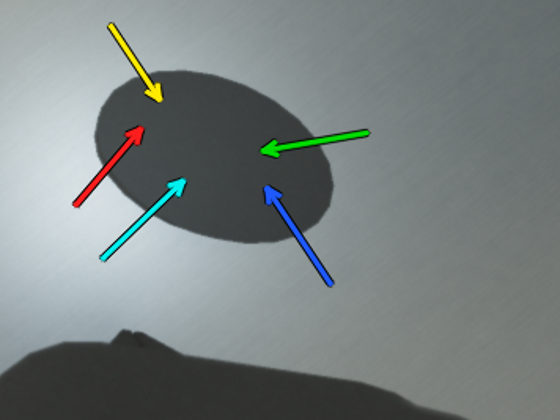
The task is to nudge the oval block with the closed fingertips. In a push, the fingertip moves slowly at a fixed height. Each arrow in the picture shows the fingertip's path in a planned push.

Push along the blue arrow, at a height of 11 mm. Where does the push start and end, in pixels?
From (330, 283) to (267, 188)

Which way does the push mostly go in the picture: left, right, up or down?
up

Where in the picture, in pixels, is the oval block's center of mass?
(205, 159)

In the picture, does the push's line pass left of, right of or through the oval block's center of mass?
Right of it

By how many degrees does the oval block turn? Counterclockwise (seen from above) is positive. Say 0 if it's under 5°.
14
